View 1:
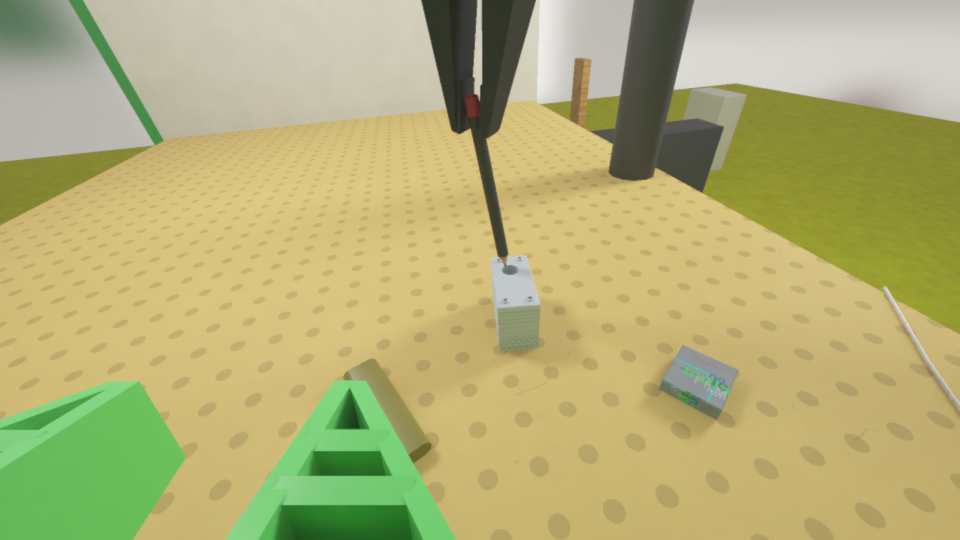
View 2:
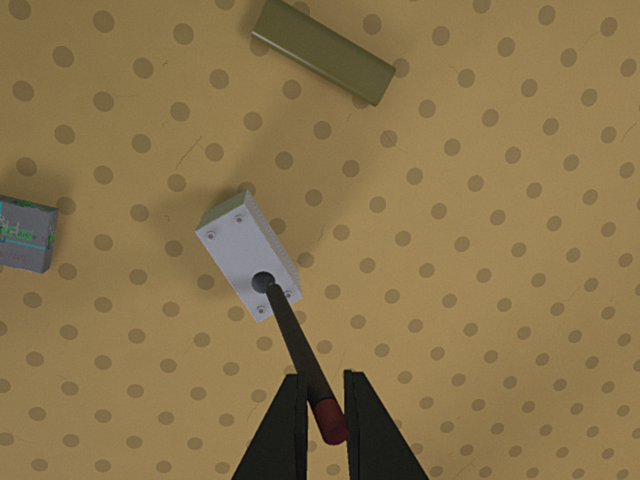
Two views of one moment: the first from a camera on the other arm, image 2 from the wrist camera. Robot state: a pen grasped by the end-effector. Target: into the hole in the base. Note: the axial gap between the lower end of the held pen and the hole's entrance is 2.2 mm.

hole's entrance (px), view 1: [510, 269]
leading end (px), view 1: [505, 266]
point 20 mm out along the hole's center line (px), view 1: [509, 245]
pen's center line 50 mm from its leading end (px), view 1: [491, 200]
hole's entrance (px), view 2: [263, 282]
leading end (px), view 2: [270, 283]
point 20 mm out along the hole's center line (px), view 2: [262, 299]
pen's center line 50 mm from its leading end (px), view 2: [291, 330]
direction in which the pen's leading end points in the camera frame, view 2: [-0.27, -0.25, 0.93]
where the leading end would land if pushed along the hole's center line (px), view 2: [270, 282]
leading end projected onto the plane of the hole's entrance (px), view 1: [505, 268]
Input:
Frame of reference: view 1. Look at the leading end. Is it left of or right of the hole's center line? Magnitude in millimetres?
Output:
left, 3 mm
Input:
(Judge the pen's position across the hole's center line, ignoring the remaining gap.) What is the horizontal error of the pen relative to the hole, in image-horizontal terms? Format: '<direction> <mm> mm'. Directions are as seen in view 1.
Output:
left 3 mm
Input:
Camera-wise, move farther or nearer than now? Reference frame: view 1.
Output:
Nearer
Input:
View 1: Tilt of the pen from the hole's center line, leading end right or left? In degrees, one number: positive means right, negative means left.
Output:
8.5
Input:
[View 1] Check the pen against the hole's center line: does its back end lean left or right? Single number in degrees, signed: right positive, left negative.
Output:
-8.5
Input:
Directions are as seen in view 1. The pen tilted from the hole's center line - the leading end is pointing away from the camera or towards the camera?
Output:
towards
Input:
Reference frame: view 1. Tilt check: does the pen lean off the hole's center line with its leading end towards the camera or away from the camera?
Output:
towards
